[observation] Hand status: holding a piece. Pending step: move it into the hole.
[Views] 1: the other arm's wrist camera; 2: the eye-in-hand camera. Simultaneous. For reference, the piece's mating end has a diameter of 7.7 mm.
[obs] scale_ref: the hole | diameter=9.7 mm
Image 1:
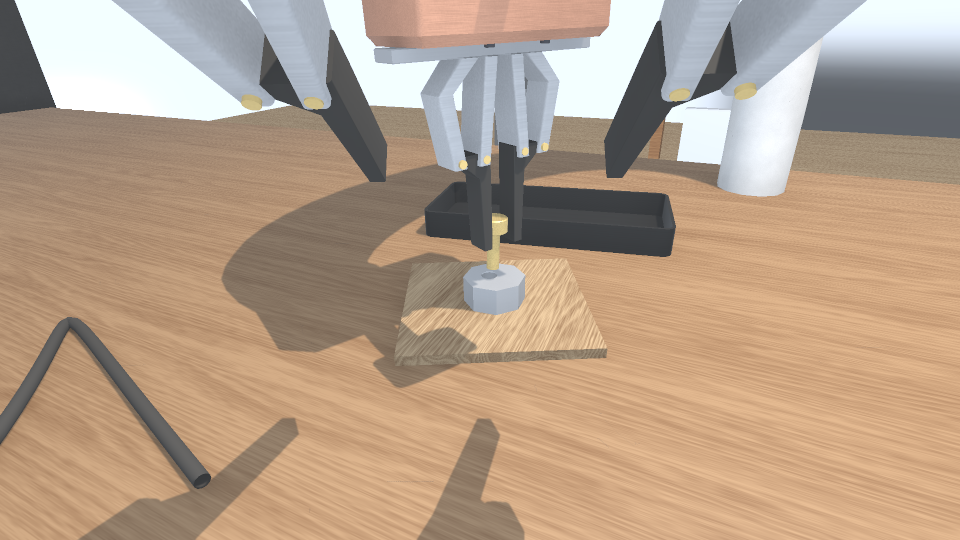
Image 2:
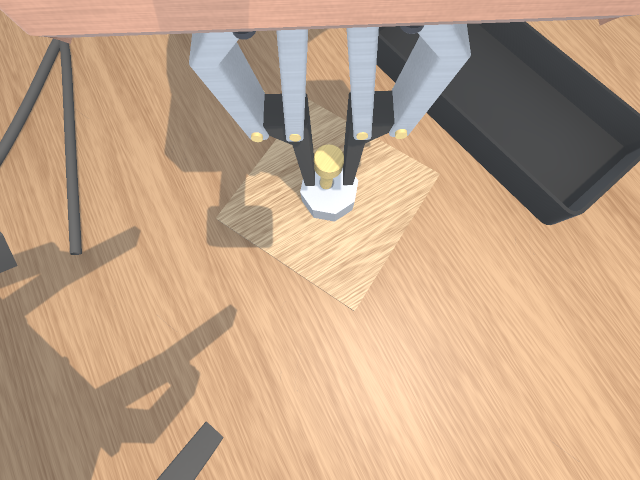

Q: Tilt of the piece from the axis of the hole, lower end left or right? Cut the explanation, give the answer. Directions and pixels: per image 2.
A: Left
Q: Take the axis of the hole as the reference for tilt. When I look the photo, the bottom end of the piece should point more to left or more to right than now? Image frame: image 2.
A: right
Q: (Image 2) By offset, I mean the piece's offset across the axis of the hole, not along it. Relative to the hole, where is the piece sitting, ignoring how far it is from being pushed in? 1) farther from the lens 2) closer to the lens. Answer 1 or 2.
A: 2
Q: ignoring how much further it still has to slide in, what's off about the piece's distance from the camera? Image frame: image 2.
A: it's too close
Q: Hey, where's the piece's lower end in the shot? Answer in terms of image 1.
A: [492, 267]
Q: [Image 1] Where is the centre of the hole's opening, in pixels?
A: [489, 275]
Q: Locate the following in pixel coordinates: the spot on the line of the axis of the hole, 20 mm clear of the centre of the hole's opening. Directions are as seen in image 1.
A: [488, 246]
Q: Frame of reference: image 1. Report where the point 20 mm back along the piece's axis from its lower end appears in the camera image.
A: [493, 237]
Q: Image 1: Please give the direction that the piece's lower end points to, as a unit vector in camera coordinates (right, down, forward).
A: [-0.02, 0.90, 0.43]
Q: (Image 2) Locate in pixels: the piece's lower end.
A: [326, 183]
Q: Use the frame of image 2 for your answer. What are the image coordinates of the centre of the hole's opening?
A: [326, 182]
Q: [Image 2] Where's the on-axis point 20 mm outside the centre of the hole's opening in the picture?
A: [326, 168]
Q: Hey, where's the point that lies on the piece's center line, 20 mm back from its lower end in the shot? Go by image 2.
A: [327, 169]
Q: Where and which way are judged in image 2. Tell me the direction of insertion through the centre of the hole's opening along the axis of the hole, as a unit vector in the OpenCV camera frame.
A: [0.02, 0.22, 0.98]
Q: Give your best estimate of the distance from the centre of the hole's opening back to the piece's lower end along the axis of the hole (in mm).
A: 7.1
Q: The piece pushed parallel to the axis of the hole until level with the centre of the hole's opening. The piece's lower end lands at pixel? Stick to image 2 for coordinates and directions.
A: [326, 188]
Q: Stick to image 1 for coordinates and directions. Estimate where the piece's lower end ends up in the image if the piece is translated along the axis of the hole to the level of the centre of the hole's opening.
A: [492, 277]
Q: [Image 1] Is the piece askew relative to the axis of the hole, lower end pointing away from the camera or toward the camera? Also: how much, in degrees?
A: 2 degrees toward
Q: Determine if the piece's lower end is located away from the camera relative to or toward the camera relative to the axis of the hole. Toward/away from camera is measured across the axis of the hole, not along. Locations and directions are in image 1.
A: Toward
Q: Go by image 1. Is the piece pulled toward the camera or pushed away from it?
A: pulled
